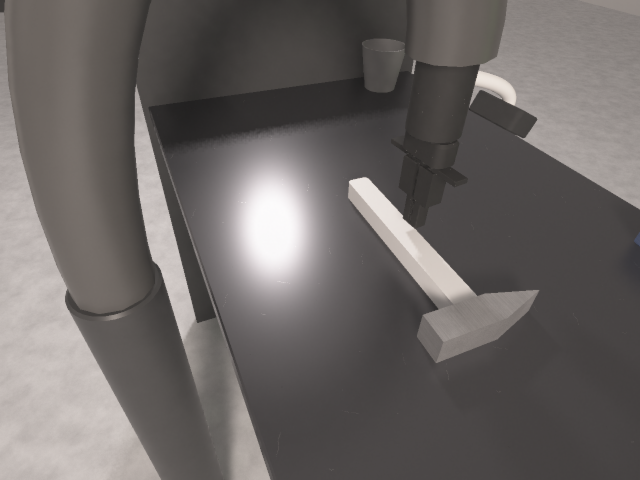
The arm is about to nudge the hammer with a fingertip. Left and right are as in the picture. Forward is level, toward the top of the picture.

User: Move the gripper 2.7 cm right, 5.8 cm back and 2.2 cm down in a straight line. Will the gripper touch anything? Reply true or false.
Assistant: true
